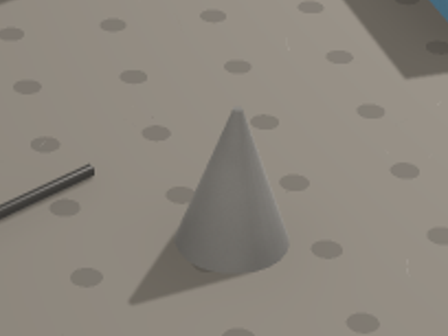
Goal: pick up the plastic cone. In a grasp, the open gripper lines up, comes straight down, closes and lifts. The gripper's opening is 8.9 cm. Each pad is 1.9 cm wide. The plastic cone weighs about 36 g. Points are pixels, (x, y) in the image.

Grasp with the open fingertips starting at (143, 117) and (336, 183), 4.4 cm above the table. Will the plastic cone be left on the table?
No
